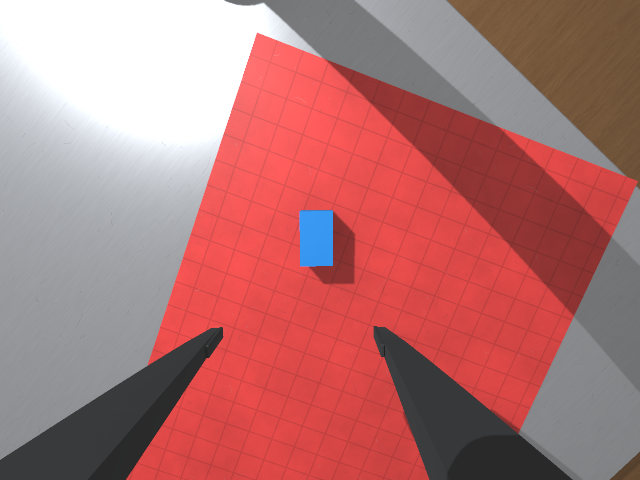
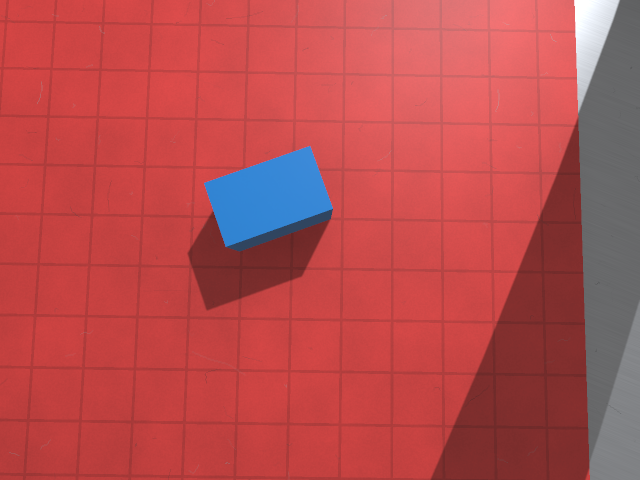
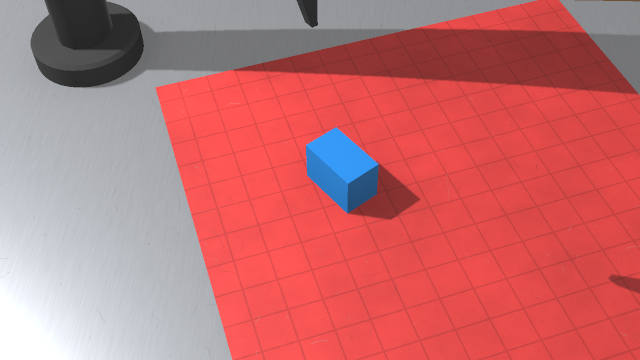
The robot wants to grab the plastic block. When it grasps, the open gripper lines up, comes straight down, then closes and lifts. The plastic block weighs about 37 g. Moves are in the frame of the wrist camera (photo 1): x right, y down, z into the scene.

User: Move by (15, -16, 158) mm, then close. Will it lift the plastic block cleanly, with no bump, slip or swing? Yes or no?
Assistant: No
